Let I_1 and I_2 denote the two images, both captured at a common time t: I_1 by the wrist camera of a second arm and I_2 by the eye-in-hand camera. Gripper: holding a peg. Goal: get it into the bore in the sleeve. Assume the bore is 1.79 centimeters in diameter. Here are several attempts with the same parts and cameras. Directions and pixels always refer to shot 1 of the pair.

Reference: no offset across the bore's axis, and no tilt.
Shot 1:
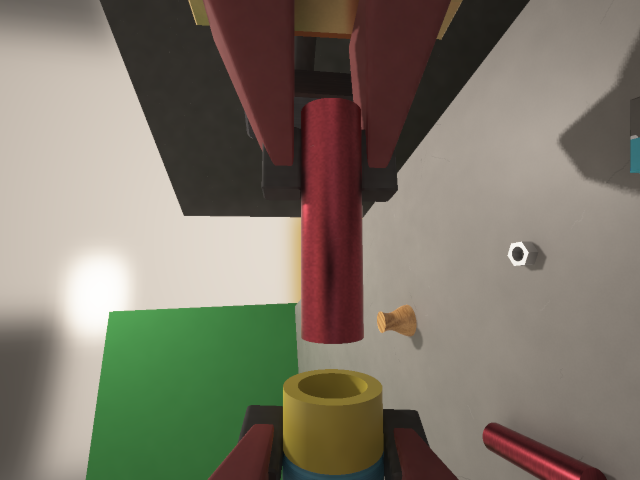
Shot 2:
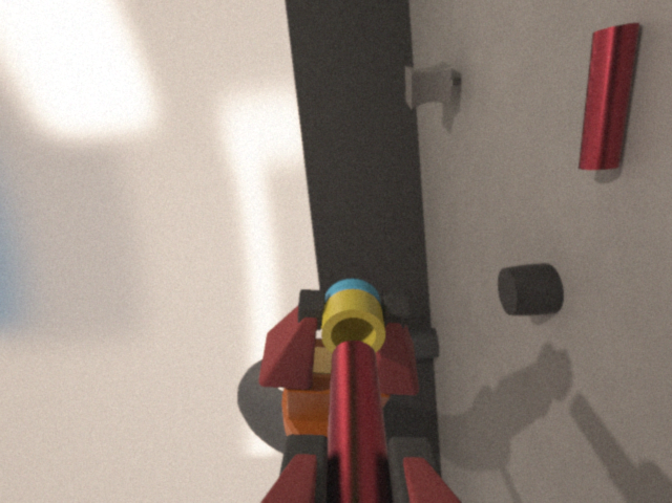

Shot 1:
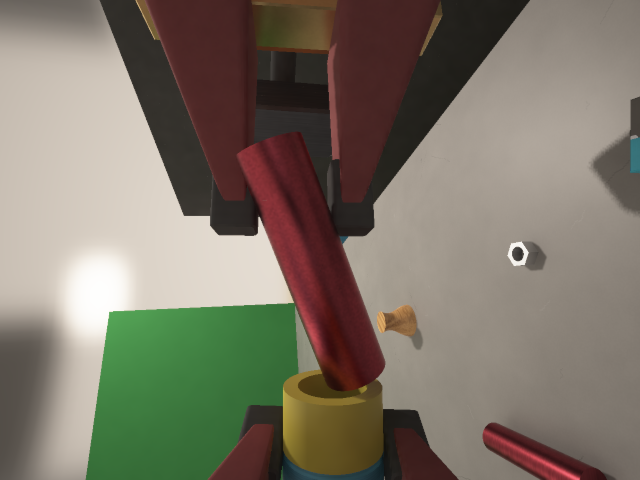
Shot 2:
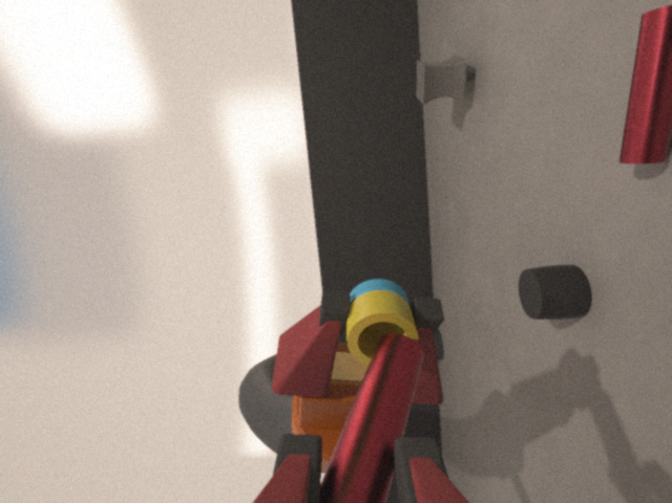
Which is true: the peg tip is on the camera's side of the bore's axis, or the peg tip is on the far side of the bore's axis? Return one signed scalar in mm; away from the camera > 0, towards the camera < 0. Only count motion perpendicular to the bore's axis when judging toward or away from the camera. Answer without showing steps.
+0.6

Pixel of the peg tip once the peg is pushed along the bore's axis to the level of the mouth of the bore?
[355, 384]

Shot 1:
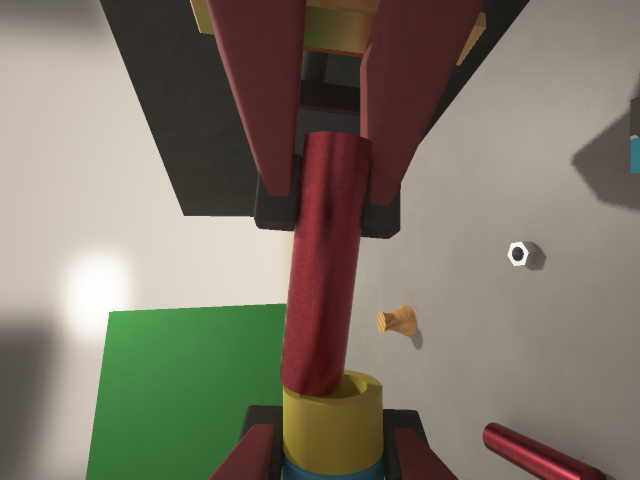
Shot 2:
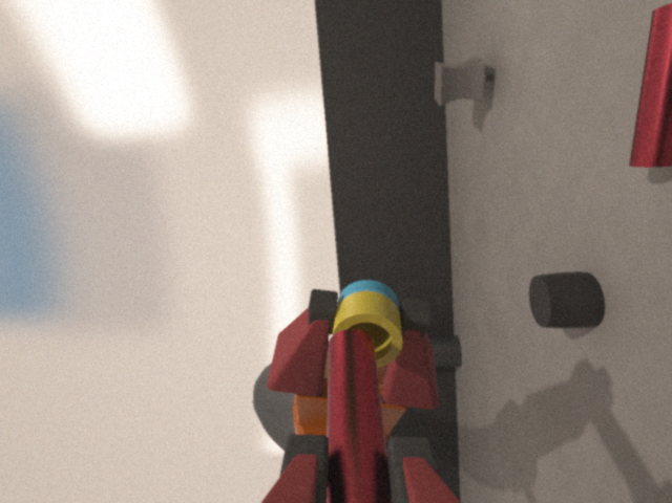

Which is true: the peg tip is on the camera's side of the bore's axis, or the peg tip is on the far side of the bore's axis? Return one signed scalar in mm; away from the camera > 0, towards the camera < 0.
-0.5

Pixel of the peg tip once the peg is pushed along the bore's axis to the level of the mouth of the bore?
[311, 385]

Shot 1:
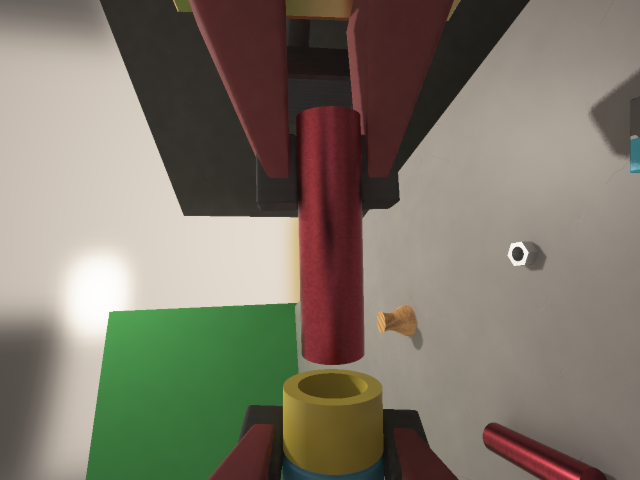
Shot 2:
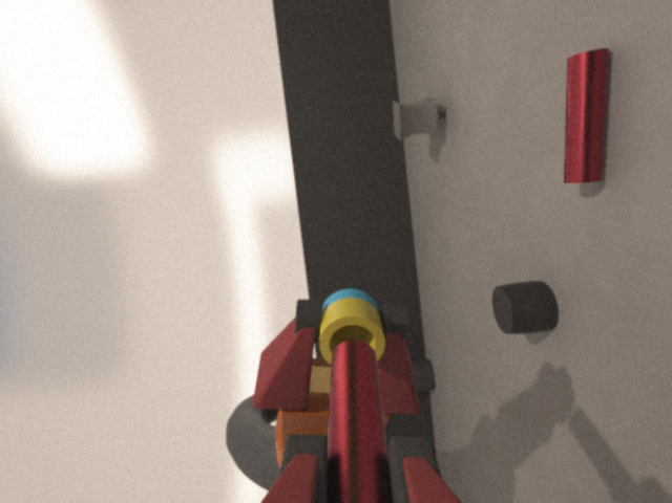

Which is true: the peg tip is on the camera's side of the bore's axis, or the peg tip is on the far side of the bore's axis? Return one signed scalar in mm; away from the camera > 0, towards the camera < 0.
+0.1

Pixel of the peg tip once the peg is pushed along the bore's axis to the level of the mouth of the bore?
[333, 384]

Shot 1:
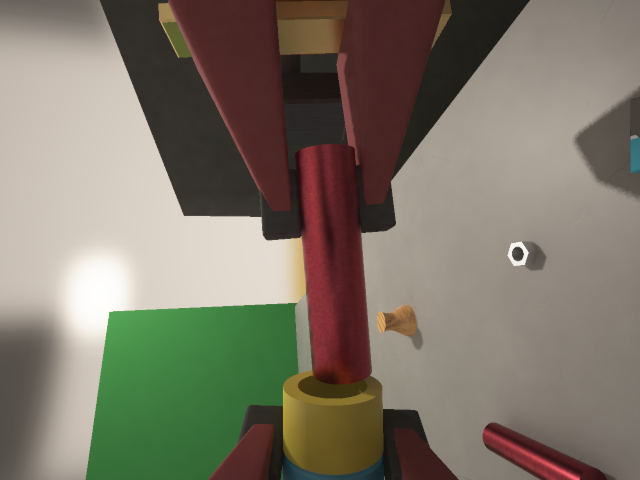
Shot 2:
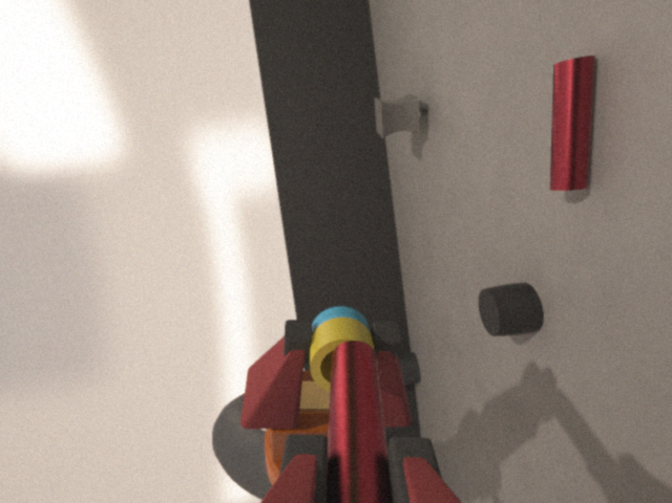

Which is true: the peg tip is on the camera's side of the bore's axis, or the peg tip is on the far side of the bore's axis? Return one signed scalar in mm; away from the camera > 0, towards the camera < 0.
+5.9

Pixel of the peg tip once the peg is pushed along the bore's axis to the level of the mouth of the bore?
[342, 376]

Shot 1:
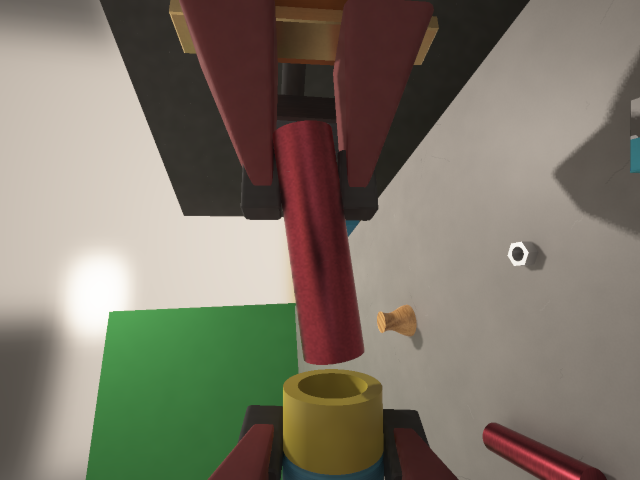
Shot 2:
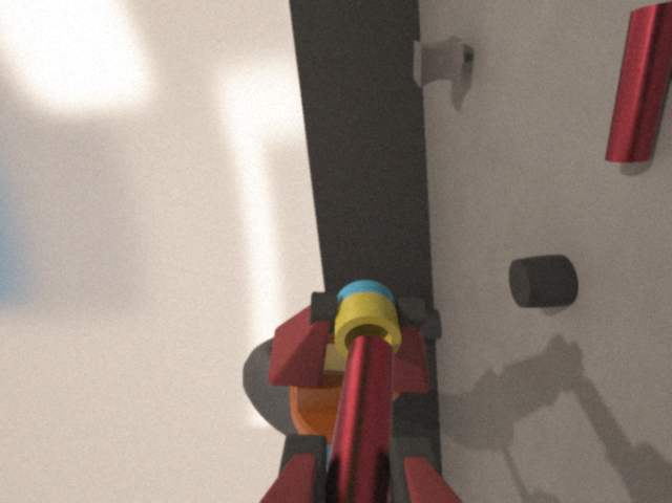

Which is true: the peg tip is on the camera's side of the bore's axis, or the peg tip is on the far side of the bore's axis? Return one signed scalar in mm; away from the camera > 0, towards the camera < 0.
+2.1

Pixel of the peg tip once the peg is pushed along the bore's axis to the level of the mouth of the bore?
[334, 381]
